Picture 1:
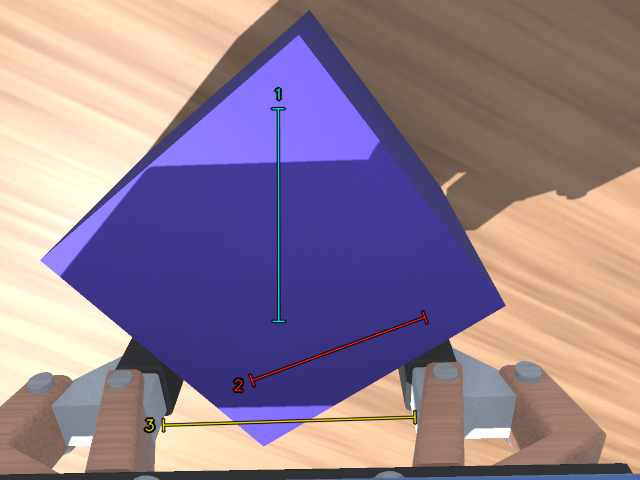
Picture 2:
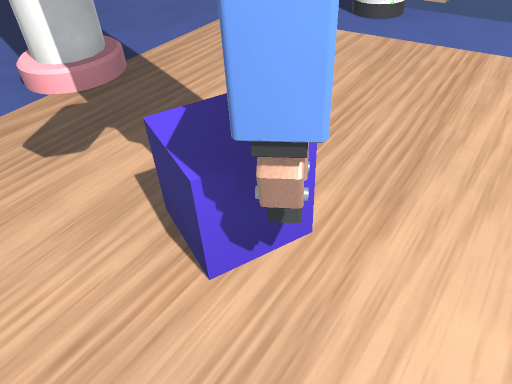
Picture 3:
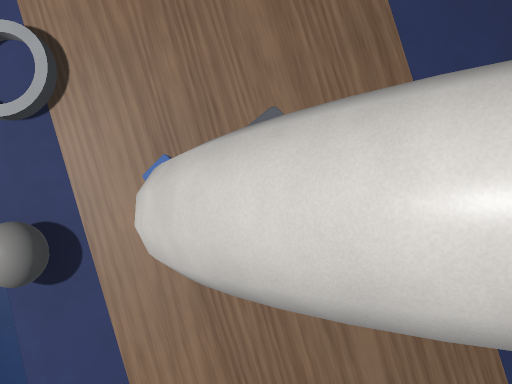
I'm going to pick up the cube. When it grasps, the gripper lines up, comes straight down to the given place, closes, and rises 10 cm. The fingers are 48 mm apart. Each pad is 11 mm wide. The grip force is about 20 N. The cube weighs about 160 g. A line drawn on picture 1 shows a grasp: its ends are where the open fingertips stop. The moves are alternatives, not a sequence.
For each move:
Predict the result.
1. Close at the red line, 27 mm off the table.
A finger catches its edge, and pushes it aside.
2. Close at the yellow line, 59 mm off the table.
The fingers miss it, and close on air.
